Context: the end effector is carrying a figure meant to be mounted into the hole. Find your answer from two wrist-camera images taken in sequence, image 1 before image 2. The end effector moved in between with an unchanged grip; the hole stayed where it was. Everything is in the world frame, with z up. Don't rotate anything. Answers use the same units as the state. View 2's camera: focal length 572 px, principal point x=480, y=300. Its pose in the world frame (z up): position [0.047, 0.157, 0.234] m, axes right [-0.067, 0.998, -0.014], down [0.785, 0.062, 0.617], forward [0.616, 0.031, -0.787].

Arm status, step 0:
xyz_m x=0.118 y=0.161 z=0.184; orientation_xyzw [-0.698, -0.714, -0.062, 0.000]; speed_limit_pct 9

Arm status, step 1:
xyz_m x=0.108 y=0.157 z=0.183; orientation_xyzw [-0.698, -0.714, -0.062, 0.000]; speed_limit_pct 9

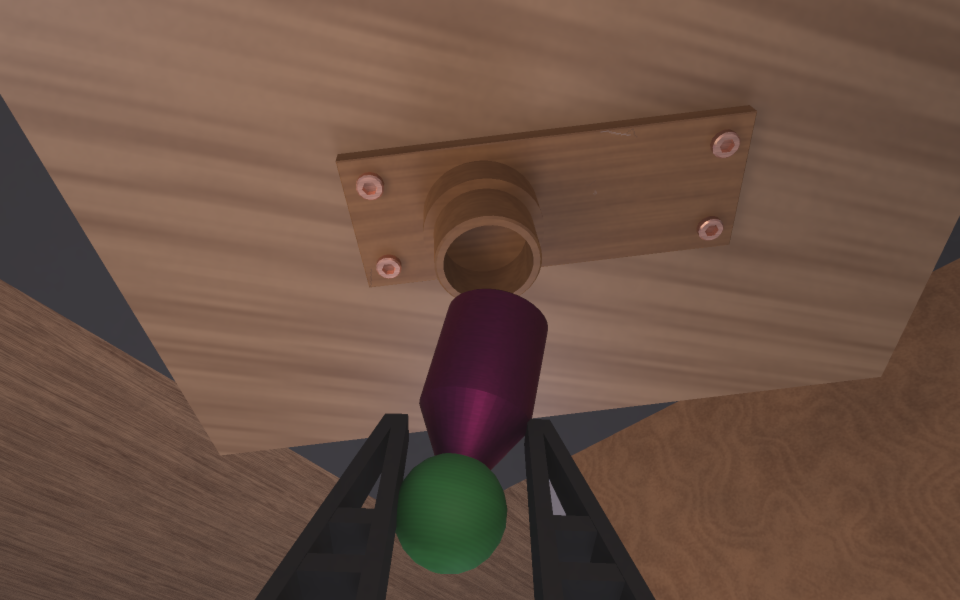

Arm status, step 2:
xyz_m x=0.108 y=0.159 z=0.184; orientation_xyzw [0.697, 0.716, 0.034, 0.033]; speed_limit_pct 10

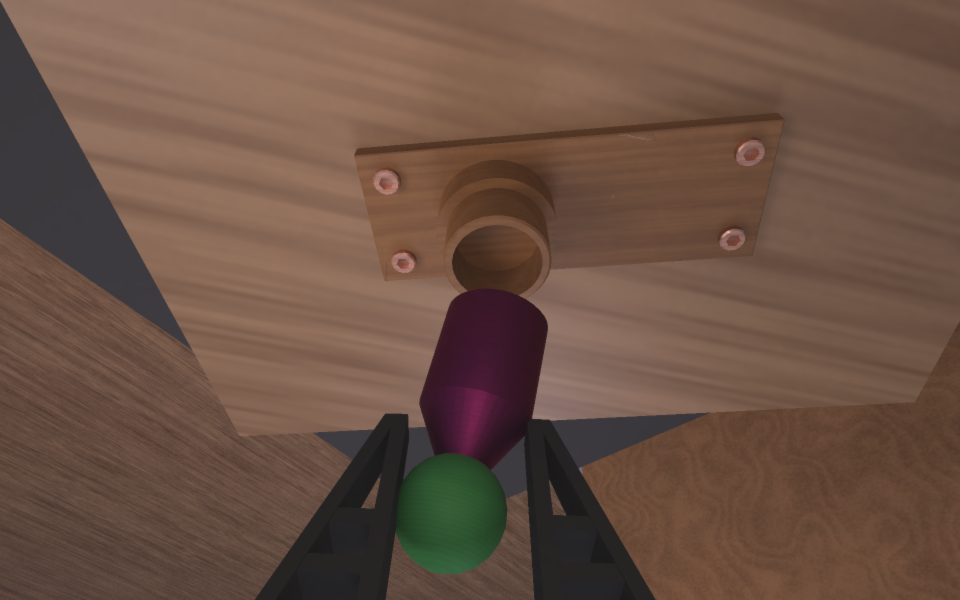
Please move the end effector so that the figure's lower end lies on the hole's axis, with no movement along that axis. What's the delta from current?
x=0.002 y=0.000 z=0.000
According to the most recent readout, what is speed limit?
10%
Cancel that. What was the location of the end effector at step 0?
x=0.118 y=0.161 z=0.184
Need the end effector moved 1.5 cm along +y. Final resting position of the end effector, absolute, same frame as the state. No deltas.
x=0.108 y=0.174 z=0.184
